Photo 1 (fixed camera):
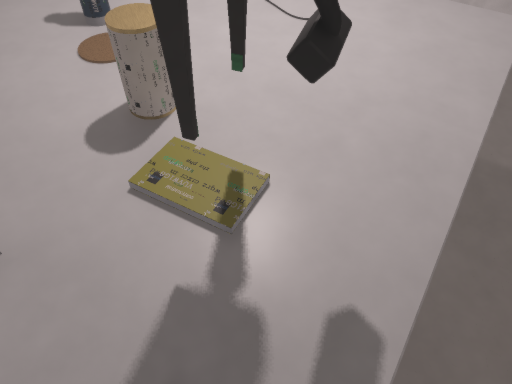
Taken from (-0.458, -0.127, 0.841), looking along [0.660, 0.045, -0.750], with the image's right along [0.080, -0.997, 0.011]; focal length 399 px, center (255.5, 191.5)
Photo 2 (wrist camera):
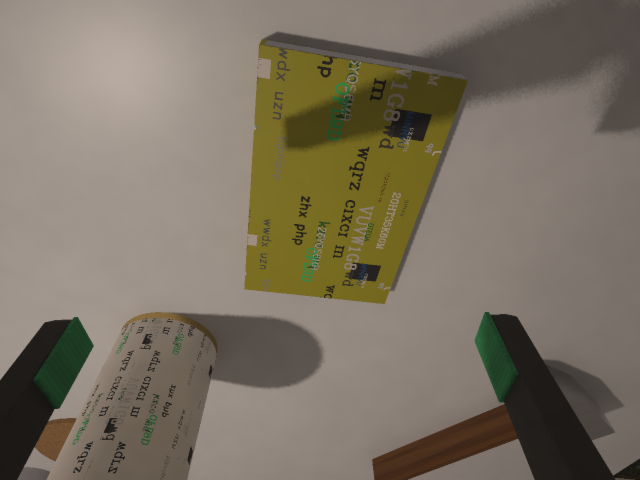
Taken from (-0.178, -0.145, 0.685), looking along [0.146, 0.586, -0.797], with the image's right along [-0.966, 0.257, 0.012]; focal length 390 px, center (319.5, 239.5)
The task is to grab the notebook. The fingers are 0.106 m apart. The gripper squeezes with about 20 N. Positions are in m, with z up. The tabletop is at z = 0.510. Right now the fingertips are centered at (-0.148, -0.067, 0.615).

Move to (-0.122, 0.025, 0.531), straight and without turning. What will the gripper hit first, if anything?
Nothing

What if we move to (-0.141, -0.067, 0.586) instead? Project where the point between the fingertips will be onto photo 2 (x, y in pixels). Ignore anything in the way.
(269, 263)

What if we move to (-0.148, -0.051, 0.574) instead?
(303, 271)
